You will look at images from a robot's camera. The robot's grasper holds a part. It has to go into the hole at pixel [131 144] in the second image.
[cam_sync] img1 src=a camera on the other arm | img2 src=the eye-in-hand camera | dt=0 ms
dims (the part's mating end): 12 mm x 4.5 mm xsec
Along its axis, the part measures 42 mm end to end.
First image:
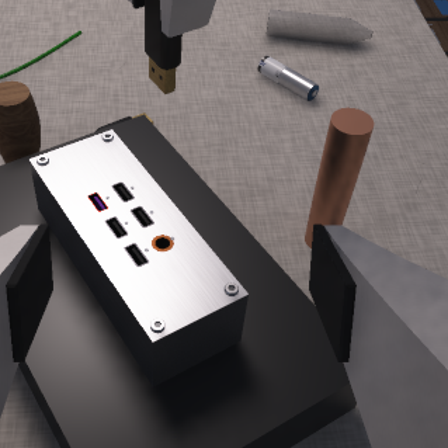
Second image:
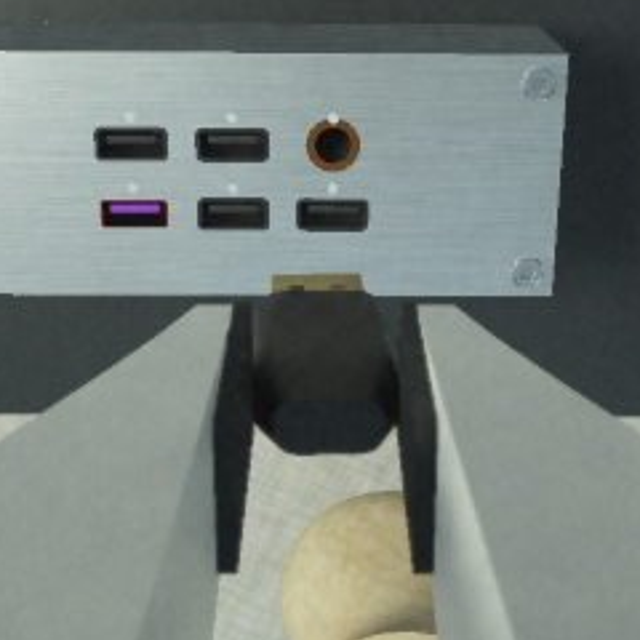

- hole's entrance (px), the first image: (122, 192)
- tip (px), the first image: (161, 84)
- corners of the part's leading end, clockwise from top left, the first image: (148, 77), (158, 74), (175, 91), (165, 95)
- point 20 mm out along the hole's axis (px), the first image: (121, 162)
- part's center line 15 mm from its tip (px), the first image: (162, 50)
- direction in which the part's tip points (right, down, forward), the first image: [-0.04, 0.65, 0.76]
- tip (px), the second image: (315, 289)
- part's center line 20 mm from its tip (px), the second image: (321, 345)
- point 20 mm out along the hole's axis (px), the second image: (117, 170)
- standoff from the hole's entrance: 86.8 mm
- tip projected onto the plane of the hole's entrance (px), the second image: (314, 139)
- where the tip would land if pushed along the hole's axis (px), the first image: (160, 237)
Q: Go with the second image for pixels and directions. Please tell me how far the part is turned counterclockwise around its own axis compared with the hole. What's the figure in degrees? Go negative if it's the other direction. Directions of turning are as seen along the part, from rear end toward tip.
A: 0
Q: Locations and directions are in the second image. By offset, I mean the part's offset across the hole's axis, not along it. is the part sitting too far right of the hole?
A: yes
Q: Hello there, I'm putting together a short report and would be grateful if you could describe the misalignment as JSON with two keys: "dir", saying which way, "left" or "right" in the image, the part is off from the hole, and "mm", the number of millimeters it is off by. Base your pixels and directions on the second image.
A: {"dir": "right", "mm": 35.4}
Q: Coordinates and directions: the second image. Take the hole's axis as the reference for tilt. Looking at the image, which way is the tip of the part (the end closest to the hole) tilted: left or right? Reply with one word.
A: left
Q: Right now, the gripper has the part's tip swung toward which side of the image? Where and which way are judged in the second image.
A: Left
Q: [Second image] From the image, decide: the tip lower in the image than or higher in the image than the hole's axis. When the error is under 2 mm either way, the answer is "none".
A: none
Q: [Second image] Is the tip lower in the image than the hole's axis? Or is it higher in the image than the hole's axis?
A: higher
